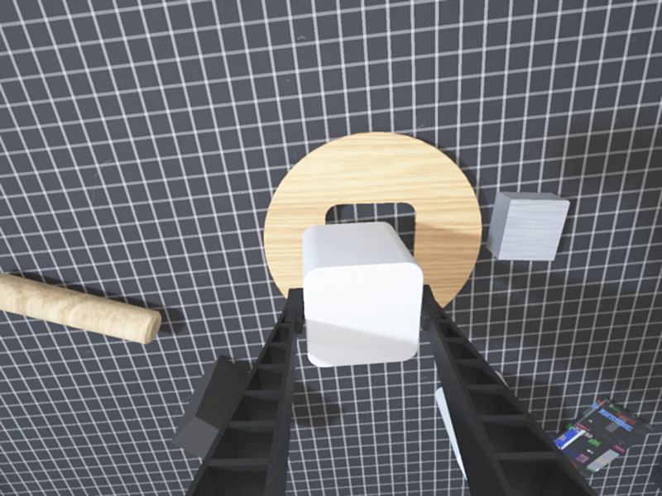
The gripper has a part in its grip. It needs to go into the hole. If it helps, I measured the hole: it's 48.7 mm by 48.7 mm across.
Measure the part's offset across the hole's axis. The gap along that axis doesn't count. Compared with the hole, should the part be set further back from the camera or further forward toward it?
Further forward
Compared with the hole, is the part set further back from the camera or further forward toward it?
Further back
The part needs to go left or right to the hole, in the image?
Right
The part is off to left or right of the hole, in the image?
Left
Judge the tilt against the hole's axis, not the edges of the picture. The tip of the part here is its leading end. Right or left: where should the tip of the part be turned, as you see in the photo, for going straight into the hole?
right
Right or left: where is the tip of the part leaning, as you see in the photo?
left
